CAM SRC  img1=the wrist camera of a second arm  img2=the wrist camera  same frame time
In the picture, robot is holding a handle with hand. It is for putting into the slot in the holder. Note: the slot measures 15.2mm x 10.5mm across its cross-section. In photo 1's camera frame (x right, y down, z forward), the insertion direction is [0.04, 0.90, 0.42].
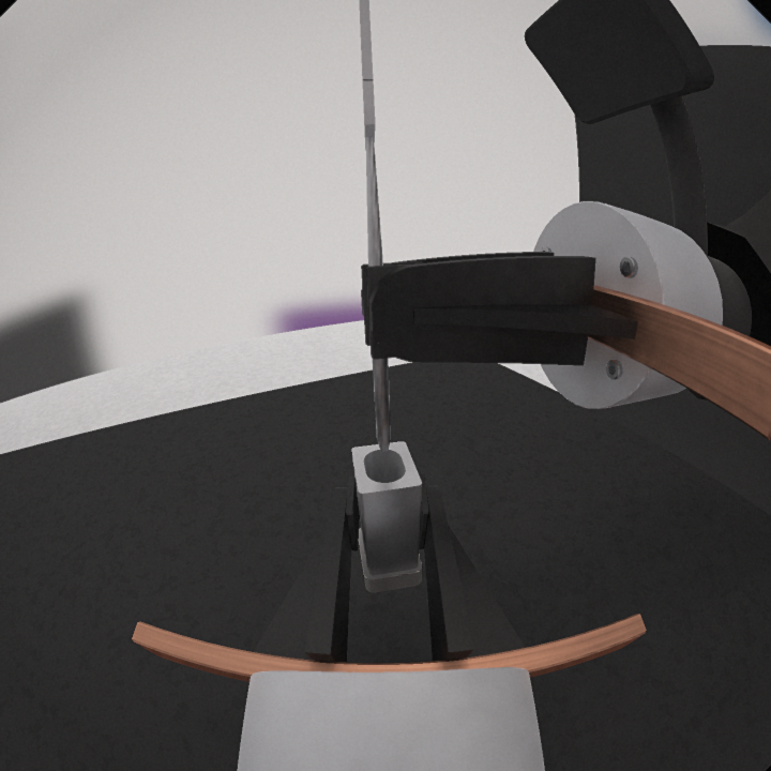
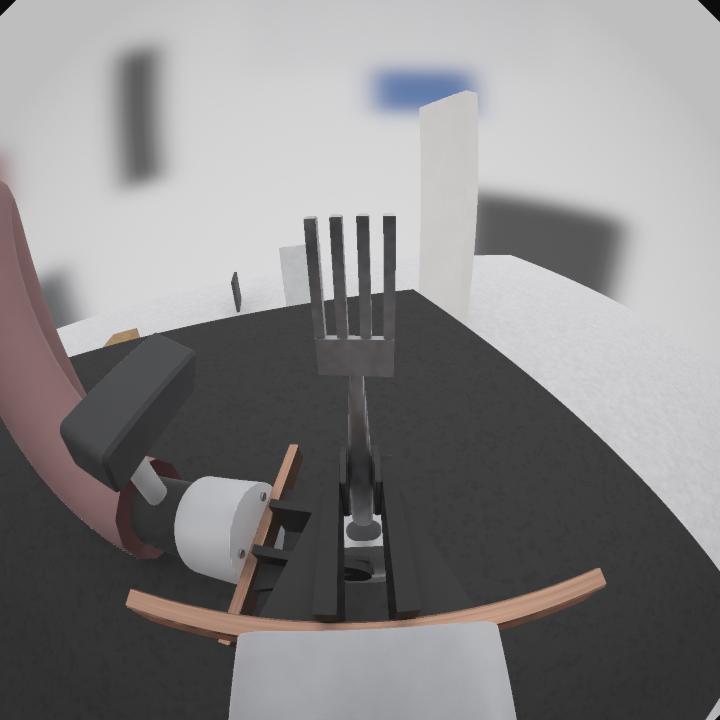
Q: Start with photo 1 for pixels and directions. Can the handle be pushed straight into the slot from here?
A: No. Roll the handle 7° counterclockwise, as seen from its back end. Then push it straight in.
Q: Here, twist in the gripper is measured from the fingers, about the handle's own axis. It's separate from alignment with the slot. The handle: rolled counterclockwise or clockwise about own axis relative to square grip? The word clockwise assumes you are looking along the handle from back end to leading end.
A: Clockwise
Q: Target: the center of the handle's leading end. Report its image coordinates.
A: (384, 446)
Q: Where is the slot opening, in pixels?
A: (384, 465)
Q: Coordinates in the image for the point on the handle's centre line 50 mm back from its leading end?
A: (374, 241)
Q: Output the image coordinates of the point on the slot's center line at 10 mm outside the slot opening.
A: (382, 433)
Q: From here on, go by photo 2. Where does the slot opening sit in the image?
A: (363, 530)
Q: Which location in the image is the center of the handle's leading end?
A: (362, 523)
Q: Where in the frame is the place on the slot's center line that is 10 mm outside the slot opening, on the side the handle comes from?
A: (363, 518)
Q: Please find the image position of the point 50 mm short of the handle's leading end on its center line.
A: (359, 439)
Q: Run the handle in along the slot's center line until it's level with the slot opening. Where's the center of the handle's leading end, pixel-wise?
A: (363, 530)
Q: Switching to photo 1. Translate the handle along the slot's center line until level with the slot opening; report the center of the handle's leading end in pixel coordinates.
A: (385, 465)
